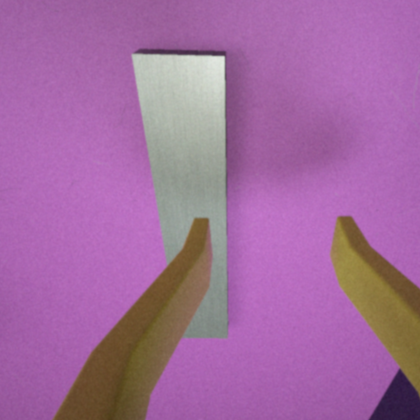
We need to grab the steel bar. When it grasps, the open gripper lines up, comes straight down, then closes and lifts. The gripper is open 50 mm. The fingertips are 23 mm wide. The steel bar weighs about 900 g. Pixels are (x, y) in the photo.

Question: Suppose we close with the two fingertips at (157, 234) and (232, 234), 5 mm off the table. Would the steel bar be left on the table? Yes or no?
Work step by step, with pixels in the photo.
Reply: Way in: clear.
The fingers overlap it by 7 mm from their tips.
Width at the pads: 41 mm
Once gripped, the pads press on it head-on.
Weight: about 900 g
Center of mass: (196, 234), 2 mm horizontally from the middle of where it's gripped
The pads can hold that.
Answer: No
